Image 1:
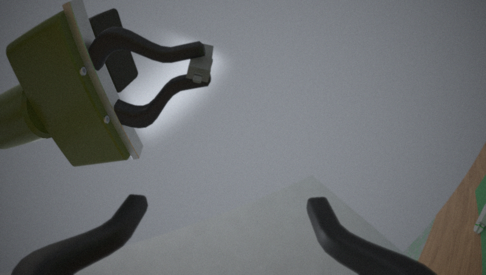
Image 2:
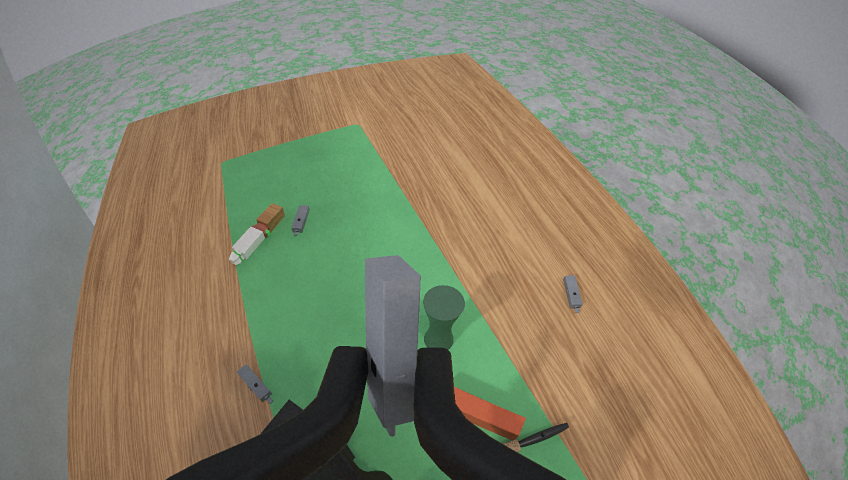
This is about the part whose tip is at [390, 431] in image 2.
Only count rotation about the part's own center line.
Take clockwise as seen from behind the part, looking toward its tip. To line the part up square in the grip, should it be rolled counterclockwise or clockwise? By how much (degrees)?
25° clockwise
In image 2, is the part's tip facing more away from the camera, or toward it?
away
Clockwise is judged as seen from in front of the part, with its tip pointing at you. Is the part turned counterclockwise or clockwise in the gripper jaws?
clockwise
